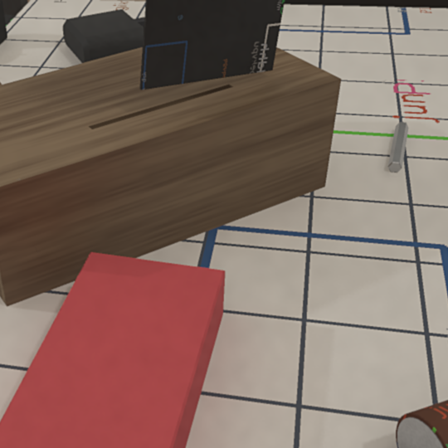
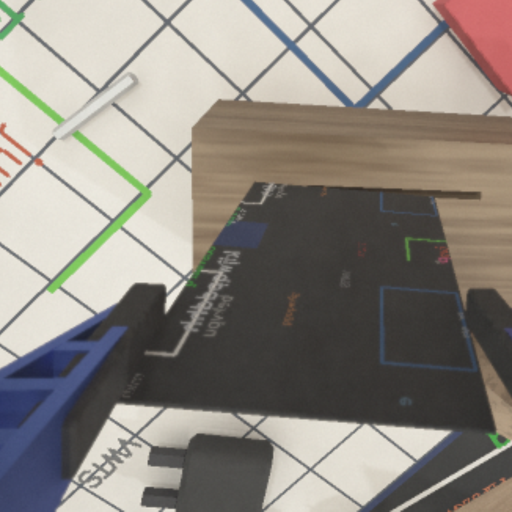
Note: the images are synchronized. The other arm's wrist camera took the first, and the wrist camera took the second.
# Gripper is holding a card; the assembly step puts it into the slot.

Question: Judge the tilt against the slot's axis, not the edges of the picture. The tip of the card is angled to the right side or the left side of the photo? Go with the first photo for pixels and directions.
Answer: It is angled to the left side.
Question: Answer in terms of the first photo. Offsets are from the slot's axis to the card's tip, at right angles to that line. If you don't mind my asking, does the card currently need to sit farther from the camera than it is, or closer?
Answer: closer
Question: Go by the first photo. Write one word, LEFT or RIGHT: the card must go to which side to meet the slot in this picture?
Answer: LEFT
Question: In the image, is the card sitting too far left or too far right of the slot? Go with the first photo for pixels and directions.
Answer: Right
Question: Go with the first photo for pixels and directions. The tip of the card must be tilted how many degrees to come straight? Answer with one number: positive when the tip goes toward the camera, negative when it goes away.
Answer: -4.7°
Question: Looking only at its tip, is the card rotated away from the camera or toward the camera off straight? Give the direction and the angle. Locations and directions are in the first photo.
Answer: Toward the camera, 4.7°
